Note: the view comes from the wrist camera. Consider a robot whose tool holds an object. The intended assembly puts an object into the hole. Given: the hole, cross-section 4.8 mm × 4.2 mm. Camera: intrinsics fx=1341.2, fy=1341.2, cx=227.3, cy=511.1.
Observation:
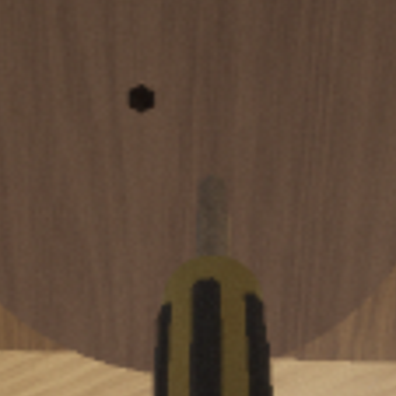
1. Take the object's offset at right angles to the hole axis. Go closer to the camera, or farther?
Farther.

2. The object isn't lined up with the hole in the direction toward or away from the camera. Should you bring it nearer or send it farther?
Farther

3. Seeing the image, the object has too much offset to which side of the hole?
The right

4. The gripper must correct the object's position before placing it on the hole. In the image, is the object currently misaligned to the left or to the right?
To the right
